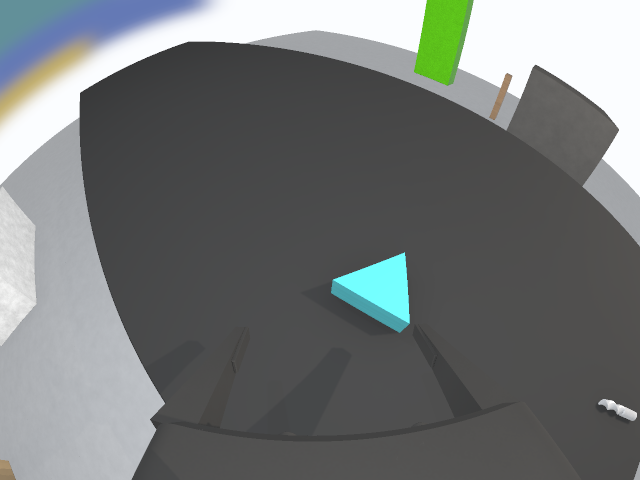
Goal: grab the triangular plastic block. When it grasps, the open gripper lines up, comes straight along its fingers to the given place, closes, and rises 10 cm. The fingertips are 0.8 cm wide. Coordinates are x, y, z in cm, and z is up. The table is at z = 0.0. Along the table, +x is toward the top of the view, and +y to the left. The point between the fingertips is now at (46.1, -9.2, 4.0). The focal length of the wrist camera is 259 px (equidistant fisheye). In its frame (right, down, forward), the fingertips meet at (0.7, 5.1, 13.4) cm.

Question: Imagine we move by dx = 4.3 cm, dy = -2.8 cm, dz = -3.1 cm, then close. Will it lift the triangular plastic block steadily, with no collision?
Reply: Yes.
